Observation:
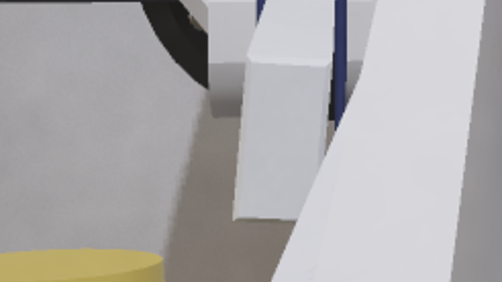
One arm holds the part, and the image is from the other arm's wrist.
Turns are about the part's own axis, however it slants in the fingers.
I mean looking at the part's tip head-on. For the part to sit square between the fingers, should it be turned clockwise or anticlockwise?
Anticlockwise
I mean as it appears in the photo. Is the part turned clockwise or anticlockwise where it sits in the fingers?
Clockwise
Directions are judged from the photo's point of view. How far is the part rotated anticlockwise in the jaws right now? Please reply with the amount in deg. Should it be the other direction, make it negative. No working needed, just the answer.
-5
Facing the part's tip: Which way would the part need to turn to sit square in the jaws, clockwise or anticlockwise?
Anticlockwise
